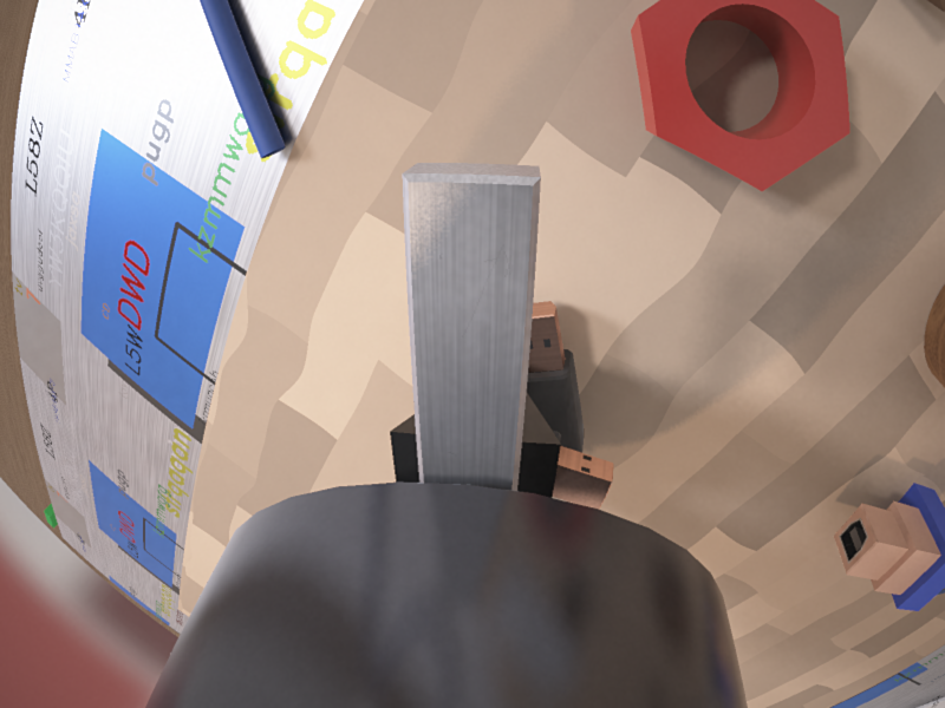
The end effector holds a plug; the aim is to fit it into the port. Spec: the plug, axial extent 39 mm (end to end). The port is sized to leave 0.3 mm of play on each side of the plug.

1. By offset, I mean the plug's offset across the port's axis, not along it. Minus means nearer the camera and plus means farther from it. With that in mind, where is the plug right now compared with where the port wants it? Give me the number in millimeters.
-2.9 mm
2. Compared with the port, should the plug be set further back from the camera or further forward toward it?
Further back
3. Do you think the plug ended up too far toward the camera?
Yes
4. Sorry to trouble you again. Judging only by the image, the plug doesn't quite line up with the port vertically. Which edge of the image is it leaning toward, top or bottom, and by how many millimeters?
Bottom, 2.5 mm
